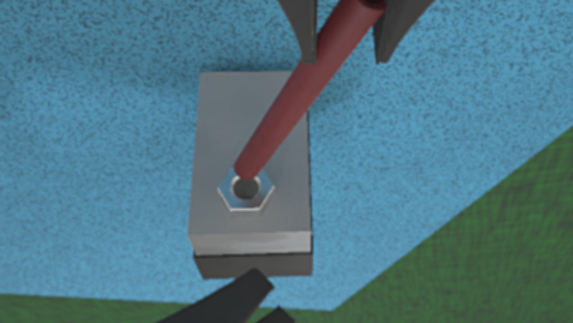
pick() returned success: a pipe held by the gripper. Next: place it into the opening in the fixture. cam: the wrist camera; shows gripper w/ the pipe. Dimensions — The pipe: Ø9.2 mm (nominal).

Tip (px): x=246, y=167
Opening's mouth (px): x=245, y=186
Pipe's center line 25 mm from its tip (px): x=266, y=139
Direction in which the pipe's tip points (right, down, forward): [-0.37, 0.39, 0.84]
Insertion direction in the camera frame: [-0.04, 0.51, 0.86]
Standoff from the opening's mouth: 12 mm
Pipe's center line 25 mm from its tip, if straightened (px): x=239, y=129
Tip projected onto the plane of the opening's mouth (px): x=249, y=183
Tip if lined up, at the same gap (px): x=242, y=171

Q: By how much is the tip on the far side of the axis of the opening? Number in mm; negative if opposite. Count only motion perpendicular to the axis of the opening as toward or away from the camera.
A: 1

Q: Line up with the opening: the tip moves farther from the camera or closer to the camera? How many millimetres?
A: 1 mm closer

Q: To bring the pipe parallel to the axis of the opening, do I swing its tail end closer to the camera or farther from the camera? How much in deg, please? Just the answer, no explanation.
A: 10° farther

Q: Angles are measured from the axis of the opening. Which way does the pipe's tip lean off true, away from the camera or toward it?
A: Away

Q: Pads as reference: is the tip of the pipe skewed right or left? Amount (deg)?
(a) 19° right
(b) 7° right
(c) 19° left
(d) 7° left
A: c

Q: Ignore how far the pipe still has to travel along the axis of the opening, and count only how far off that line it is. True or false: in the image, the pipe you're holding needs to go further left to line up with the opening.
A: True
